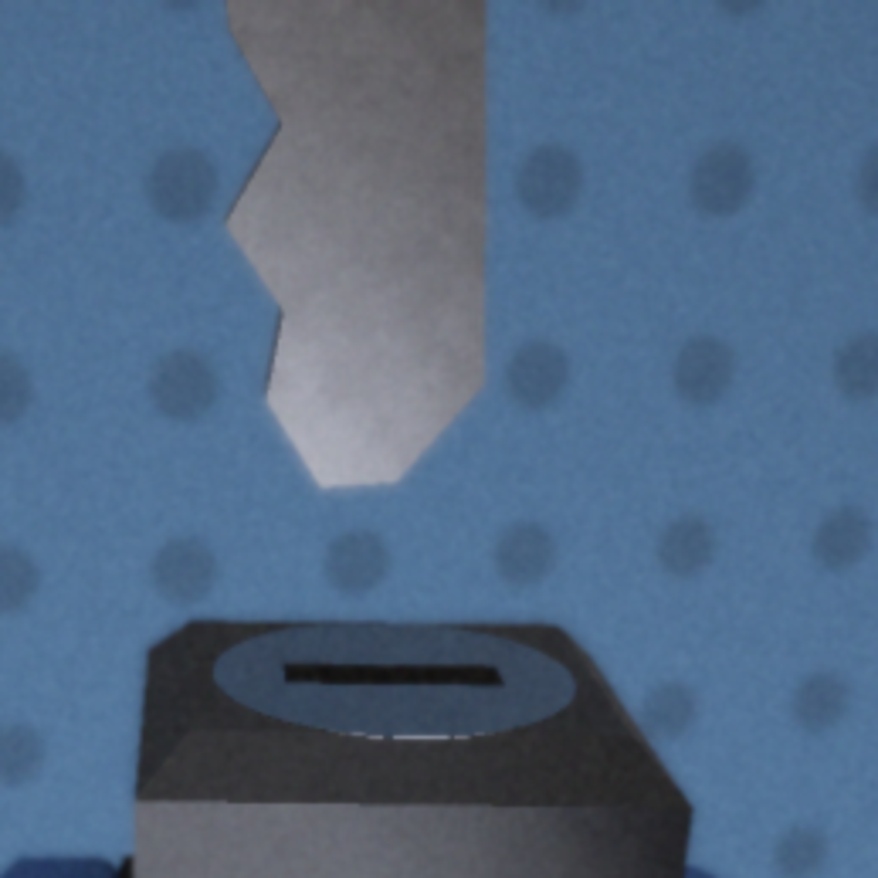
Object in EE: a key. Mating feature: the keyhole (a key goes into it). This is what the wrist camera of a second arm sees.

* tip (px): (354, 477)
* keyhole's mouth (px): (392, 675)
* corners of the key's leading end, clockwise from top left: (315, 471), (387, 466), (395, 482), (320, 488)
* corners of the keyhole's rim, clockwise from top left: (282, 664), (495, 666), (506, 687), (285, 684)
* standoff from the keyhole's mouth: 0.0095 m
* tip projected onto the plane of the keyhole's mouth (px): (341, 738)
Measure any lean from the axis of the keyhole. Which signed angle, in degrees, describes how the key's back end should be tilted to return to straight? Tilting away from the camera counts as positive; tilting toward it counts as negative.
+2°
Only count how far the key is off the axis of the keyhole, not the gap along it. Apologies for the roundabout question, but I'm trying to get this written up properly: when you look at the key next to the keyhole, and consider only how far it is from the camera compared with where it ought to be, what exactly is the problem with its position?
It's too close to the camera
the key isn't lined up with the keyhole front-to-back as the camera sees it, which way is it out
forward, toward the camera
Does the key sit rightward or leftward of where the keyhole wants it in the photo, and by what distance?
Leftward, 1.8 mm
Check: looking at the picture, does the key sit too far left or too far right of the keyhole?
Too far left
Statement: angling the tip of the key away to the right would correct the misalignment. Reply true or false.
false
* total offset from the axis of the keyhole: 0.0077 m
